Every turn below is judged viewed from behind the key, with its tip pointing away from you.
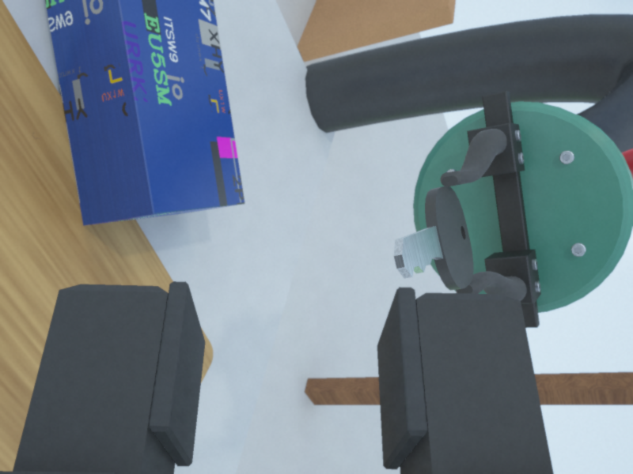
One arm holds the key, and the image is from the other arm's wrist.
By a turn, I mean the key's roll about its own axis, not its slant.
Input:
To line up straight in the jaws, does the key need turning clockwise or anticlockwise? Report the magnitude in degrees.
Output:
Anticlockwise, 5°
